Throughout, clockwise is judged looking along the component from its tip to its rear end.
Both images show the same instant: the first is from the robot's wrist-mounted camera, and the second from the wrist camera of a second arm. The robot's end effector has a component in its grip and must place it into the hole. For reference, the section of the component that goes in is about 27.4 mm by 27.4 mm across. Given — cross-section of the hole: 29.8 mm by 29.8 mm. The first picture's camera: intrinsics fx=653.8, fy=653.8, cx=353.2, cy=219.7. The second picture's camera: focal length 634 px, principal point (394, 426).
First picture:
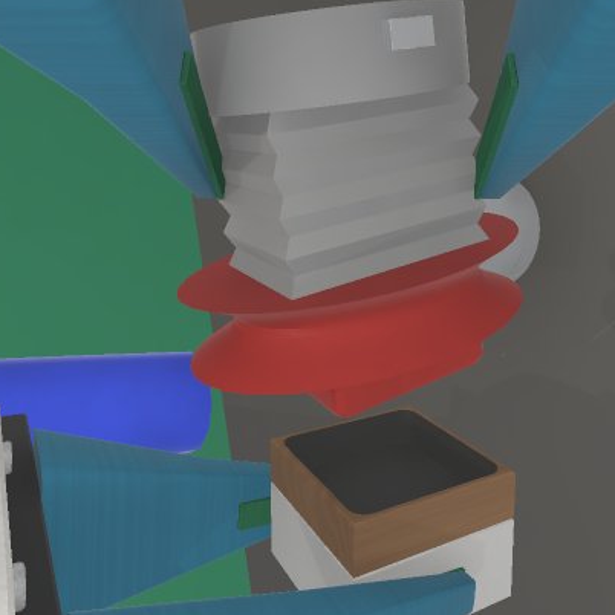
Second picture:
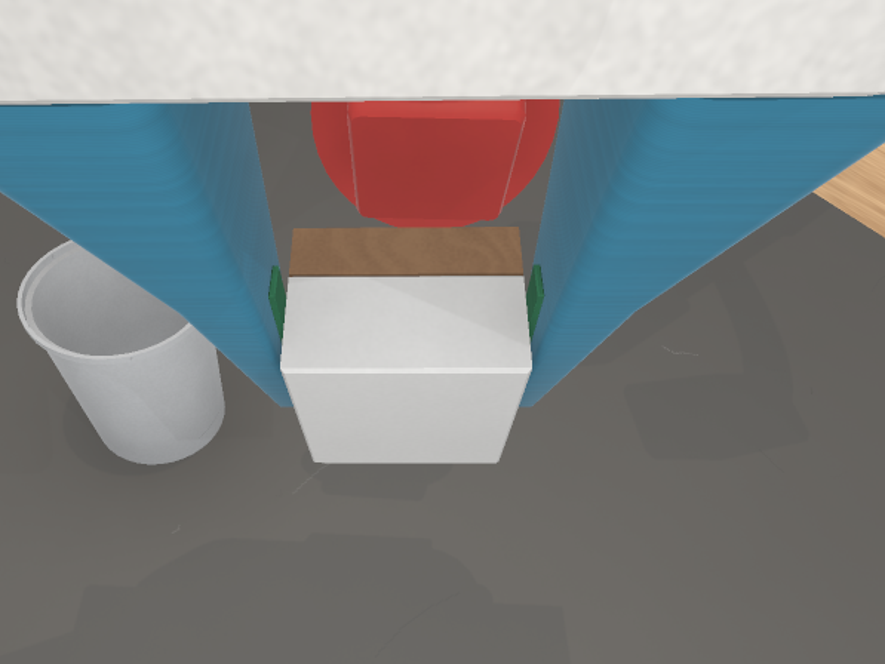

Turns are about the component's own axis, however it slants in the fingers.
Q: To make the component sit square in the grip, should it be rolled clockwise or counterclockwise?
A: counterclockwise
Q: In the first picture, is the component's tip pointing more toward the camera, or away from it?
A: away
